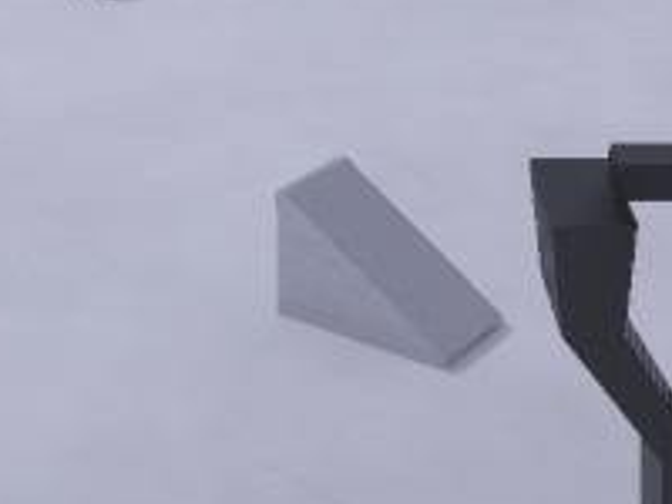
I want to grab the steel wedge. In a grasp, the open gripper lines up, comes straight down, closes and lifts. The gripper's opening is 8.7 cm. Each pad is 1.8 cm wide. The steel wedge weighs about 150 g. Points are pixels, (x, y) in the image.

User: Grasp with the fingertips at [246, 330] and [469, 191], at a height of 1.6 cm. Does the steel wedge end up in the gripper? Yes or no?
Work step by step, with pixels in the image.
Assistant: Way in: clear.
The fingers overlap it by 1.2 cm from their tips.
Width at the pads: 2.4 cm
Once gripped, the pads press on it head-on.
Weight: about 150 g
Center of mass: [367, 271], 0.0 cm horizontally from the middle of where it's gripped
The pads can hold that.
Answer: Yes
